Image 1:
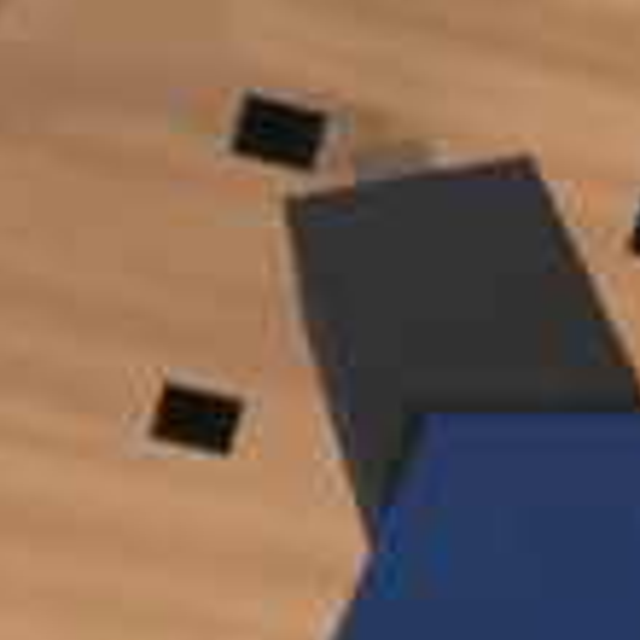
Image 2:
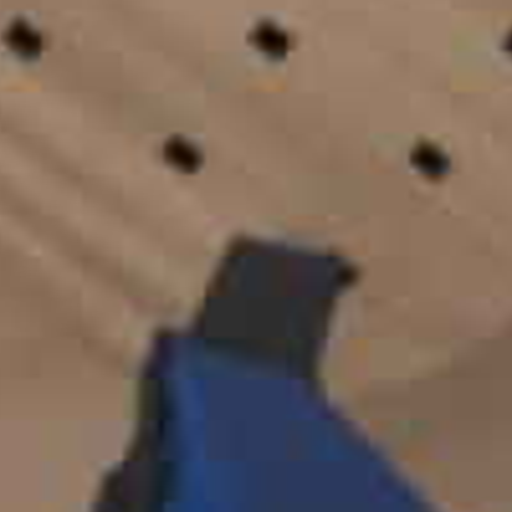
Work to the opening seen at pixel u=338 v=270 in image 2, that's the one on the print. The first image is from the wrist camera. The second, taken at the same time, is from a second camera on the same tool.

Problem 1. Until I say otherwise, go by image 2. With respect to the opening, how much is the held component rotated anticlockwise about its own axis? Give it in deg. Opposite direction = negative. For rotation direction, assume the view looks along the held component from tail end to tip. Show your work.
Across its tip, its midline runs from (278,239) to (313,248)
Matched to the opening, that would run from (281,233) to (310,255)
So it's rolled about 25° anticlockwise
=> 25

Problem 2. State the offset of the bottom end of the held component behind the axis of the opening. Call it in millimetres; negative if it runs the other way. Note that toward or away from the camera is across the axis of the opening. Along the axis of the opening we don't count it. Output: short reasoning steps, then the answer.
Image 2: tip at (296,244), opening at (338,270)
Image 1: tip at (389,170), opening at (279,133)
Let g be the gap along the axis, d the offset away from image 2's camera, and s the offset to the right in image 2
s ≈ -5.4 mm
In image 2 it looks -2.1 mm out along the axis: 0.34 g + 0.94 d + 0.03 s = -2.1
In image 1 it looks 2.9 mm out along the axis: 0.33 g - 0.94 d = 2.9
Solving: g = 1.4 mm, d = -2.6 mm
=> -2.6
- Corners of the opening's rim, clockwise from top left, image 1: (246,93), (329,114), (311,174), (229,153)
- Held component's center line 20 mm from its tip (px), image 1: (439,302)
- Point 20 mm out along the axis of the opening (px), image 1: (304,267)
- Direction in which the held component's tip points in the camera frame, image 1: [-0.17, -0.43, 0.89]
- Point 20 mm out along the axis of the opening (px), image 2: (327,333)
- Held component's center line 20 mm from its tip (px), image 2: (273,303)
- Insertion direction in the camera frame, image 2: [0.13, -0.42, 0.90]
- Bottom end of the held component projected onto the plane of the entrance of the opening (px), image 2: (297,240)
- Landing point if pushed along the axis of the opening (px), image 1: (387,160)

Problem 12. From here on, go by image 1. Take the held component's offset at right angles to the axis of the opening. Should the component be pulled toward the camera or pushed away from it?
pulled

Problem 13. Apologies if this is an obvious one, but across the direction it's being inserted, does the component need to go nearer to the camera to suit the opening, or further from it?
nearer

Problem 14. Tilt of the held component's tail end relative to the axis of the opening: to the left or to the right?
Right

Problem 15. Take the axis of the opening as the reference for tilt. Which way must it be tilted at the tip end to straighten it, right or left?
right
